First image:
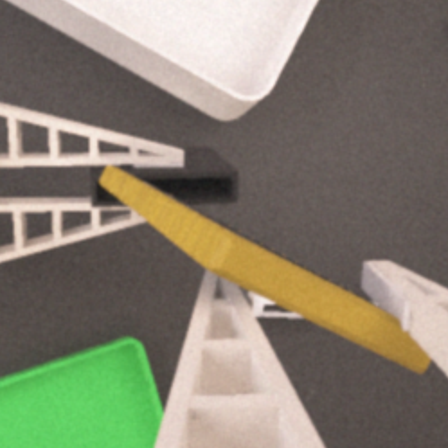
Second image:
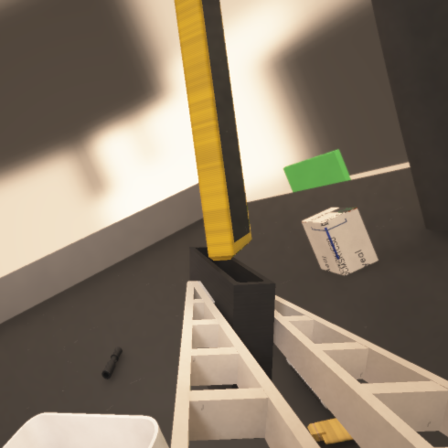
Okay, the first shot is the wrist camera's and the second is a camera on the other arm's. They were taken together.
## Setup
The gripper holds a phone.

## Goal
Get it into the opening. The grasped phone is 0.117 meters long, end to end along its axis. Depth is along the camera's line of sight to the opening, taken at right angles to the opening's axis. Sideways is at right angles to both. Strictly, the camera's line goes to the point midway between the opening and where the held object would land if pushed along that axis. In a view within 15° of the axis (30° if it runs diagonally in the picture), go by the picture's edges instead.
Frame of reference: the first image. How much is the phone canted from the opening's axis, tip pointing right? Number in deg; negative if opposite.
-9.9
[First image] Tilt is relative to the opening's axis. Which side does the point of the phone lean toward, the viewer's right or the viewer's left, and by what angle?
The viewer's left, 9.9°
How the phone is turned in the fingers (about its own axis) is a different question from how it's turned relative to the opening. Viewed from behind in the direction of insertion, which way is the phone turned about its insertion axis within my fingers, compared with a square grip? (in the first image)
Clockwise
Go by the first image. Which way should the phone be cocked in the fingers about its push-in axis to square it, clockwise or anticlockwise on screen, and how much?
anticlockwise, 28.8°
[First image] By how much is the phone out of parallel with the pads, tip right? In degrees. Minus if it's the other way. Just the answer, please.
-10.6
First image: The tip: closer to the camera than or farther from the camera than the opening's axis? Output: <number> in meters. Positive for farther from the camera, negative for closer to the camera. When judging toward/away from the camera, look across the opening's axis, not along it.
0.0030
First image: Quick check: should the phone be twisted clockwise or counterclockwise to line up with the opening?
counterclockwise
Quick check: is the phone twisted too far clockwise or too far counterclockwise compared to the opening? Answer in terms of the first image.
clockwise
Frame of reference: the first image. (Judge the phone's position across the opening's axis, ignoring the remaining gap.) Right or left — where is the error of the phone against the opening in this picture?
Left
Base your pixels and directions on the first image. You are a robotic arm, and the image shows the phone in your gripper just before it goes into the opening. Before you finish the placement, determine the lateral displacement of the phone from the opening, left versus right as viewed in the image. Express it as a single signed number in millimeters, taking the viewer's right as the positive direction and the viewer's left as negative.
-3.0 mm
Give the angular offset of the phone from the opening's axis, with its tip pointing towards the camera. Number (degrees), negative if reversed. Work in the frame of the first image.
-1.2
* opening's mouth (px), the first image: (164, 189)
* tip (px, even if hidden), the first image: (162, 203)
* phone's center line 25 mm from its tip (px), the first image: (183, 215)
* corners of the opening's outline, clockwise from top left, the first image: (95, 180), (233, 176), (232, 198), (96, 202)
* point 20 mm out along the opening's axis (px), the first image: (172, 203)
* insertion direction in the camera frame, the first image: [-0.05, -0.23, 0.97]
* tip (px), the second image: (234, 250)
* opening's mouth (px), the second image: (222, 261)
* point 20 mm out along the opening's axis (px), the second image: (223, 210)
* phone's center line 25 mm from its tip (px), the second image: (225, 186)
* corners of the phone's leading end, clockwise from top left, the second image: (213, 260), (236, 244), (249, 242), (230, 259)
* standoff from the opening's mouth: 0.0044 m
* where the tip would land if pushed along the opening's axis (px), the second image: (234, 261)
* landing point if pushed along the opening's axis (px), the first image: (161, 199)
